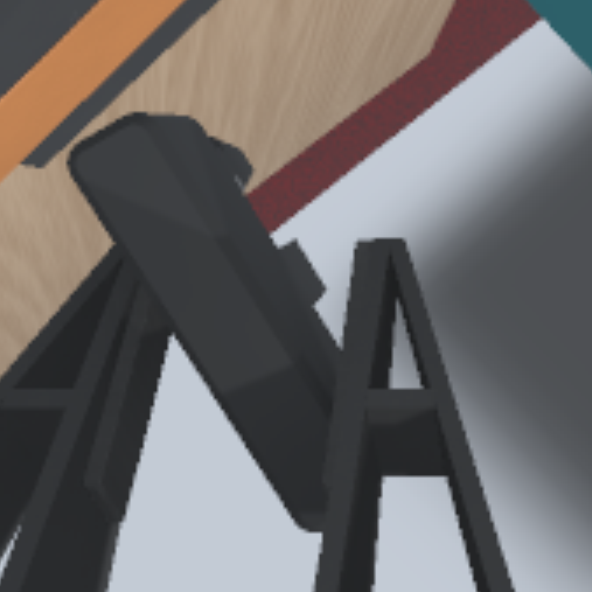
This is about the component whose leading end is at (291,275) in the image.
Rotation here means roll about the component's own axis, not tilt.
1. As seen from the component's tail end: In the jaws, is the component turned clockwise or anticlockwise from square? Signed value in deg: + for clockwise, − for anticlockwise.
-30
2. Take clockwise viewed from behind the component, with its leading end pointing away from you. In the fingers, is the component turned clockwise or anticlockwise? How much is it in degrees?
anticlockwise, 30 degrees
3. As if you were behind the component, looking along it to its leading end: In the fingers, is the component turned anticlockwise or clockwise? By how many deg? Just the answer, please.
anticlockwise, 30 degrees
